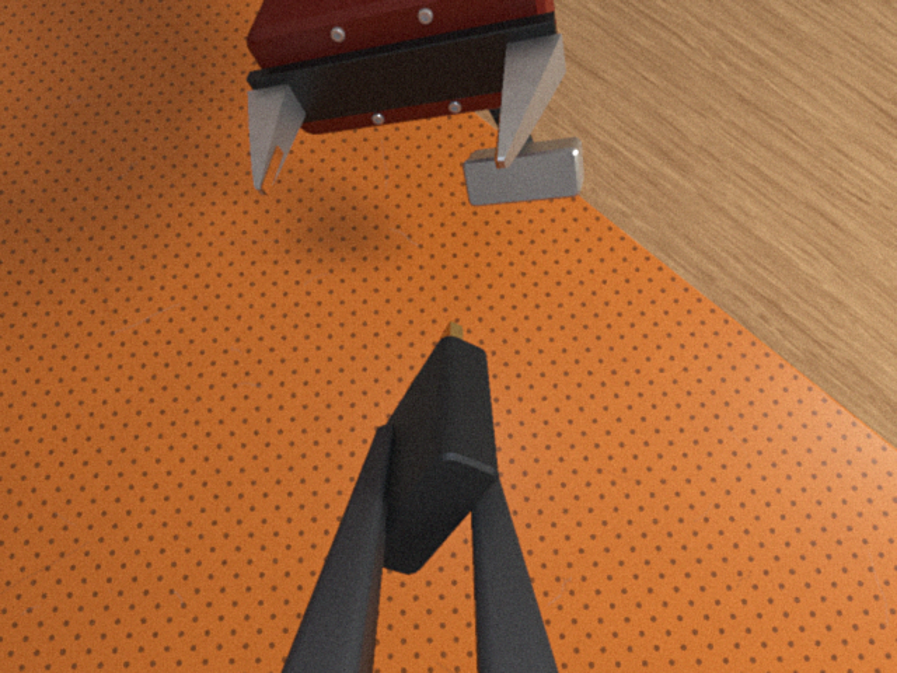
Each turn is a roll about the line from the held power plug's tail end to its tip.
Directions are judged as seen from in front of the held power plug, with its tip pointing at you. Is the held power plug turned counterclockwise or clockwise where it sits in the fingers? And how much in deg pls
Counterclockwise, 30°

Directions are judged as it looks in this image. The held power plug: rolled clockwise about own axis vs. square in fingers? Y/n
Yes

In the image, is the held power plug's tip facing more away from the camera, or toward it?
Away

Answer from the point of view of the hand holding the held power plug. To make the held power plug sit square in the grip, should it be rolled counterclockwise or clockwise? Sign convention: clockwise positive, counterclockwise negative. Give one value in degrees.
-30

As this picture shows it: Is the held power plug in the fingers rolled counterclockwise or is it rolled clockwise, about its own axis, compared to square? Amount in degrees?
Clockwise, 30°
